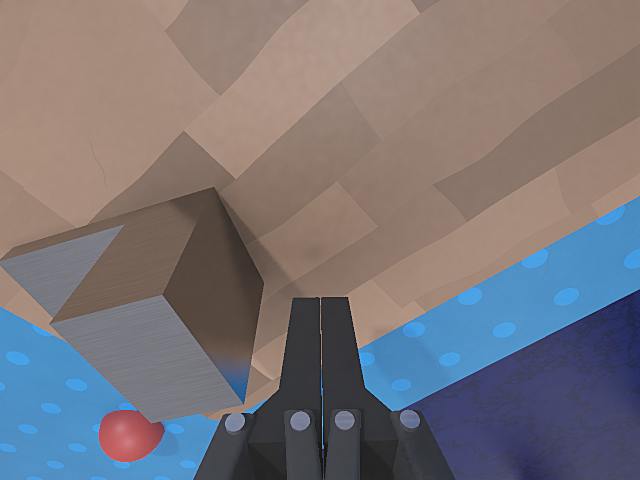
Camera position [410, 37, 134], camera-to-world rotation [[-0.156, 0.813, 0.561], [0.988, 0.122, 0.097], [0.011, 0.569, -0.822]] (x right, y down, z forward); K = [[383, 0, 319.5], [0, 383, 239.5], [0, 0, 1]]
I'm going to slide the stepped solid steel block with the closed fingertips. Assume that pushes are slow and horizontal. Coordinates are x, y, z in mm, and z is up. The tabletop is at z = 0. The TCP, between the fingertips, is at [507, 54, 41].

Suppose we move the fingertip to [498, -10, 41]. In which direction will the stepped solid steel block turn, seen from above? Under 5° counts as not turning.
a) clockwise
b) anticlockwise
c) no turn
b

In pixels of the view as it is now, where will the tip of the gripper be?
[126, 280]

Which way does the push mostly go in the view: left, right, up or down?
left

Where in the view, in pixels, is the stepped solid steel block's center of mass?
[163, 293]

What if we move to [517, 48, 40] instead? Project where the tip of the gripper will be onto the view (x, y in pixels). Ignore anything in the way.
[301, 337]
